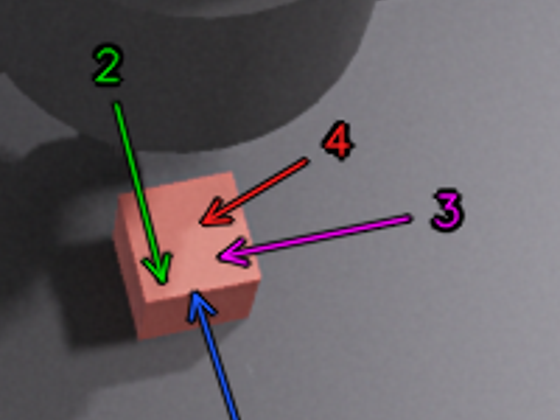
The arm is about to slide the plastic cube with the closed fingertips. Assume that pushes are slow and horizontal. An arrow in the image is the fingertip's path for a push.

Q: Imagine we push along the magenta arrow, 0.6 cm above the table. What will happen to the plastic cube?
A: It slides along with almost no turn.
